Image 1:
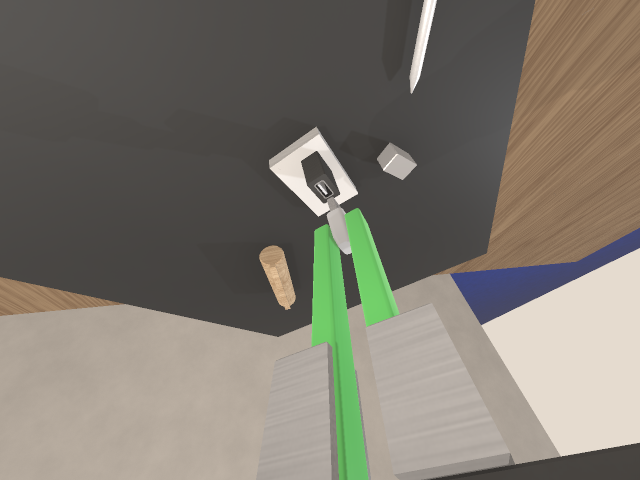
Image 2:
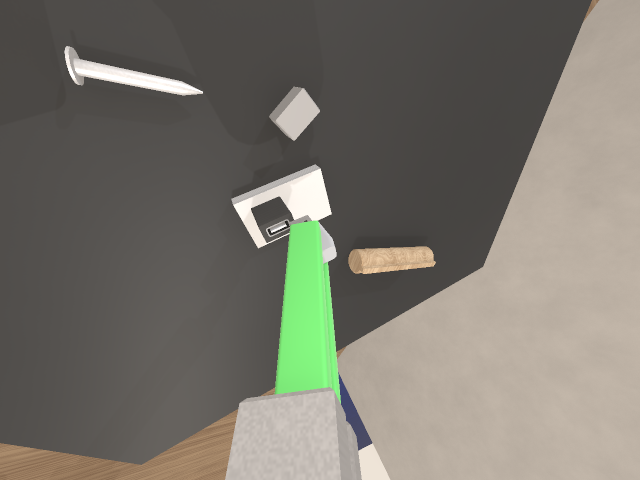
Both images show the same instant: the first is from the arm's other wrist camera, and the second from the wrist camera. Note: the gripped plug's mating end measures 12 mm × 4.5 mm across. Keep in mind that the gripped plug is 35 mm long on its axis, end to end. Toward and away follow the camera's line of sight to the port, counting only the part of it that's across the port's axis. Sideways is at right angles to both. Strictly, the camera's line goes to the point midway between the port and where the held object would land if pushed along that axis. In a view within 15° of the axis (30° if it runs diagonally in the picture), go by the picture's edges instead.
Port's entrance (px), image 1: [324, 189]
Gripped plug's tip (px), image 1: [333, 203]
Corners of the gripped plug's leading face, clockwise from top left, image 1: [326, 199], [332, 196], [340, 207], [334, 210]
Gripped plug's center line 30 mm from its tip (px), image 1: [346, 240]
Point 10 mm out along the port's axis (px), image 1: [327, 201]
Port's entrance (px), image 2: [278, 228]
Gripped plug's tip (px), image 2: [299, 221]
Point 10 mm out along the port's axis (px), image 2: [283, 237]
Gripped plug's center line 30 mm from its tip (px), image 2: [319, 250]
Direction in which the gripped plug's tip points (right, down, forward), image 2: [-0.43, -0.54, 0.72]
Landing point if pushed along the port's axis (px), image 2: [298, 220]
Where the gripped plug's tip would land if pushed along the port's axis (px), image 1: [333, 201]
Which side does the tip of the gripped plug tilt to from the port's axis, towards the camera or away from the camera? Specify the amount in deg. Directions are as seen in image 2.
0 deg
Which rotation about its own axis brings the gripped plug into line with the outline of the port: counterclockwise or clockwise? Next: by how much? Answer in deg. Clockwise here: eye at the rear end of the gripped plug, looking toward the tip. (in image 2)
Counterclockwise, 2 deg
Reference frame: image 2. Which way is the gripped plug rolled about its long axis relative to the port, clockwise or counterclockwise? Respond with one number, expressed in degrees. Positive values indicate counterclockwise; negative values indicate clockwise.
-2
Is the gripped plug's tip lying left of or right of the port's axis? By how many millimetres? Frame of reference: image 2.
Right, 12.2 mm
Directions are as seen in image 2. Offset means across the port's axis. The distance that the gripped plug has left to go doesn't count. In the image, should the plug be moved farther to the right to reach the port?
No
